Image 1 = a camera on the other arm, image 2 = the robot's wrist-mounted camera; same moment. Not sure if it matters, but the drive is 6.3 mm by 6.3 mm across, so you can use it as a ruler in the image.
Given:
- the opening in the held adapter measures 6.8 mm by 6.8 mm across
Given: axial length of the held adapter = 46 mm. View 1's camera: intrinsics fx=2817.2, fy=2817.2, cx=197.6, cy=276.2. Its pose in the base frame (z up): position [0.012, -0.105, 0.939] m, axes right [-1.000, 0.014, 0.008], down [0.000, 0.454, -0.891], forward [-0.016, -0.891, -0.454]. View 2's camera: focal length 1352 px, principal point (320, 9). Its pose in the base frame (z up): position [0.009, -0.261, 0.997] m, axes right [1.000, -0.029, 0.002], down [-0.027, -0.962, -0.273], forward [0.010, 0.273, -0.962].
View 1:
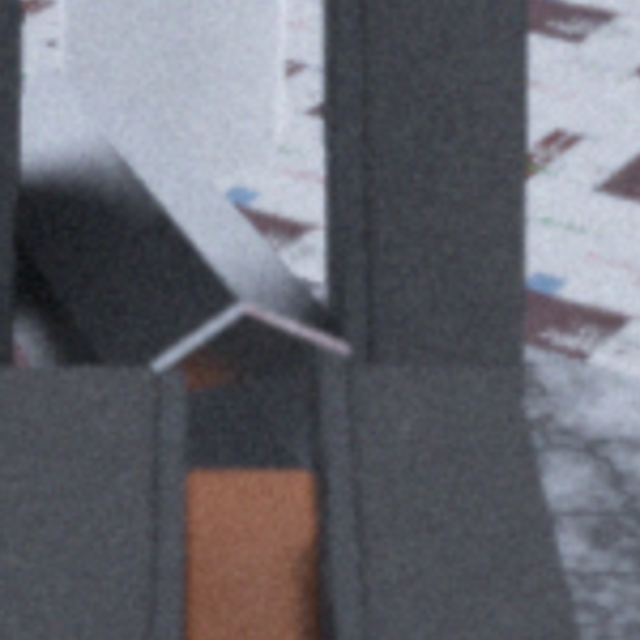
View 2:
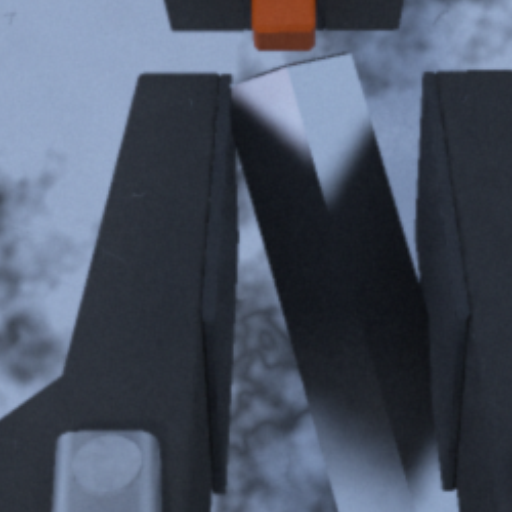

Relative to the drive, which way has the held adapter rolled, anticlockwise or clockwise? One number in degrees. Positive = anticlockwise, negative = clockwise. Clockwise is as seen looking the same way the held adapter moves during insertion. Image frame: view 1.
0
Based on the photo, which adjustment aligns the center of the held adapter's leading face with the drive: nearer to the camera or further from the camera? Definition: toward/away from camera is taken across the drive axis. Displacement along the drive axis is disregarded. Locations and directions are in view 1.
Further
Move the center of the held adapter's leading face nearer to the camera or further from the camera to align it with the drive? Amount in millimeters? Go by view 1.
Further, 1.6 mm
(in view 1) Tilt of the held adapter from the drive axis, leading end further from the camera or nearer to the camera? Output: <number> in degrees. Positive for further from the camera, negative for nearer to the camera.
-13
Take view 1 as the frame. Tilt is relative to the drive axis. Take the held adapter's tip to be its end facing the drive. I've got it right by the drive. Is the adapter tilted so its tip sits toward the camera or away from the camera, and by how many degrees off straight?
Tip toward the camera, 13°
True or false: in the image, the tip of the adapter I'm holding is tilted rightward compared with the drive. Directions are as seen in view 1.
True
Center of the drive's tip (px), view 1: (248, 514)
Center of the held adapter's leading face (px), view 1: (247, 441)
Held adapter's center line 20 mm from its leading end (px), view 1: (149, 307)
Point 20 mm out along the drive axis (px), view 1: (244, 293)
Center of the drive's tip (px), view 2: (284, 41)
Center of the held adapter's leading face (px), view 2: (284, 73)
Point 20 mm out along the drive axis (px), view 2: (284, 235)
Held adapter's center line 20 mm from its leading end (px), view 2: (341, 269)
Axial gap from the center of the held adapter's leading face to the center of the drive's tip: 4.1 mm
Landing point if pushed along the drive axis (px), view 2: (284, 36)
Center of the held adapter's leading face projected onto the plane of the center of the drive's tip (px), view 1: (248, 490)
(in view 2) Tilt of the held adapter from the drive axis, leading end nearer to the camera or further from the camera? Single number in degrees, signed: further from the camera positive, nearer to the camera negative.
-13
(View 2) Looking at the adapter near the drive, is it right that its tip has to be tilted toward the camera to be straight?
No
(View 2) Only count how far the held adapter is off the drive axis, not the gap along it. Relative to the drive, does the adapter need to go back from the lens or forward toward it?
Back from the lens, 1.6 mm.
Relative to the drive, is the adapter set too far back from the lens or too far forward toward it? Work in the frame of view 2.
Too far forward toward the lens, 1.6 mm.
